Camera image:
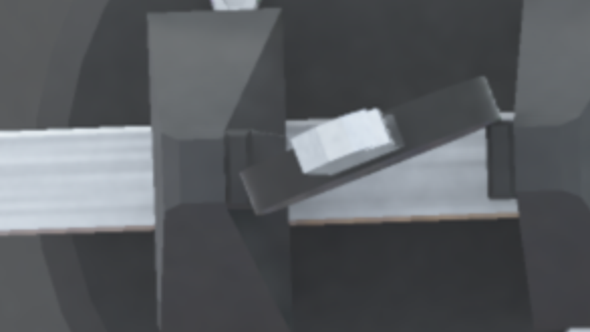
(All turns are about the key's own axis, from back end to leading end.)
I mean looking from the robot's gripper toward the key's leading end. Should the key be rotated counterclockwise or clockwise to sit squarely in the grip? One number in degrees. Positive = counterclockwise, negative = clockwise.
+20
